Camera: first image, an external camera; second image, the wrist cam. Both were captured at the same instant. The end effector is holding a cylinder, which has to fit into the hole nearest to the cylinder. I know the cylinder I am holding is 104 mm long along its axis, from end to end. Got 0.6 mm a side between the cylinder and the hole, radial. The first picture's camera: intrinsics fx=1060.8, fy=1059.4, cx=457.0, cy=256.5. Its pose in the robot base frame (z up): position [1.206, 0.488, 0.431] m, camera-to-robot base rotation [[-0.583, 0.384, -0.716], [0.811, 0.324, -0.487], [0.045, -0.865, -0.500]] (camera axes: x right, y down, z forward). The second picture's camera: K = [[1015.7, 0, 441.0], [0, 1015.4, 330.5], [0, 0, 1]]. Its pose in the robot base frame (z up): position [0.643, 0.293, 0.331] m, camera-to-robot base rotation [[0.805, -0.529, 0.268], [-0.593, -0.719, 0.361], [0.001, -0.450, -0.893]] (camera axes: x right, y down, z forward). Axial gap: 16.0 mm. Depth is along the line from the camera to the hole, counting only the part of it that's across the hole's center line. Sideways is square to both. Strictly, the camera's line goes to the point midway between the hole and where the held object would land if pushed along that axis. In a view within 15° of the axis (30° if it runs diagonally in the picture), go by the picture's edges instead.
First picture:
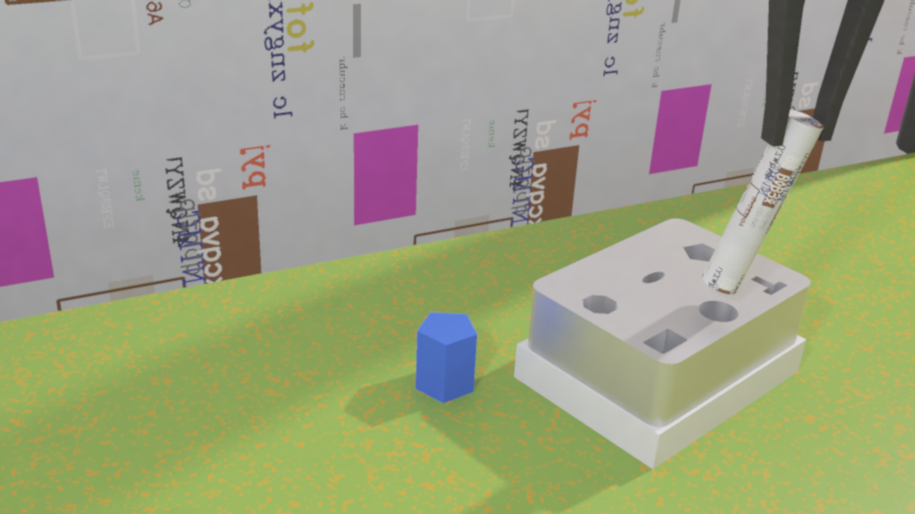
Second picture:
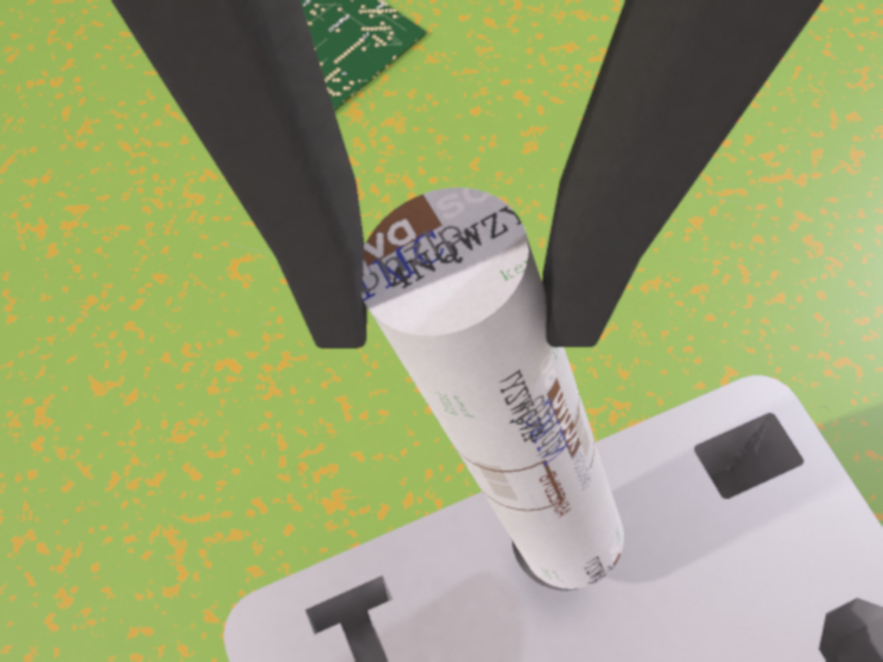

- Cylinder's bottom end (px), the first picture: (719, 283)
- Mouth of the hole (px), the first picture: (718, 311)
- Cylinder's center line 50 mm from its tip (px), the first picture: (758, 208)
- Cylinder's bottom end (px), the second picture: (571, 537)
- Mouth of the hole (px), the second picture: (562, 539)
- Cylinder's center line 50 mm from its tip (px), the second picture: (526, 440)
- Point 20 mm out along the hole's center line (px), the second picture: (572, 513)
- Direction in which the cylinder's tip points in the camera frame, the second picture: [0.26, 0.49, 0.83]
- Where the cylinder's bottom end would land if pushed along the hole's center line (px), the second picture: (563, 557)
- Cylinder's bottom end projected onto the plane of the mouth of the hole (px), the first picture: (714, 307)
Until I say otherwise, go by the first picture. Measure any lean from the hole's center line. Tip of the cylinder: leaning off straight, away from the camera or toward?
Toward
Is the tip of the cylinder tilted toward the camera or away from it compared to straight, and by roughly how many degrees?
Toward the camera, 6°
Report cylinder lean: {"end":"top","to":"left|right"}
{"end":"top","to":"right"}
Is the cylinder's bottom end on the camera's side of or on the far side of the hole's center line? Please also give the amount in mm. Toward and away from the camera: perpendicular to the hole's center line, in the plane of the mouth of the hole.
Far side, 3 mm
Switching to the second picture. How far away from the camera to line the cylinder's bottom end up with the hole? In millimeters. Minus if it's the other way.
3
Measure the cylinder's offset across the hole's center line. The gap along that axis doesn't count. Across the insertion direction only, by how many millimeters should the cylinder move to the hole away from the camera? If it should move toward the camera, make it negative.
+3 mm
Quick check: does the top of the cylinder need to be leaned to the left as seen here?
No.
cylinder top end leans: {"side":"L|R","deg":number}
{"side":"L","deg":15}
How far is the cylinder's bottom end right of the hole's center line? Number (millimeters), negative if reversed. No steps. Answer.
2
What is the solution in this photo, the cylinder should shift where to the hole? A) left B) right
A
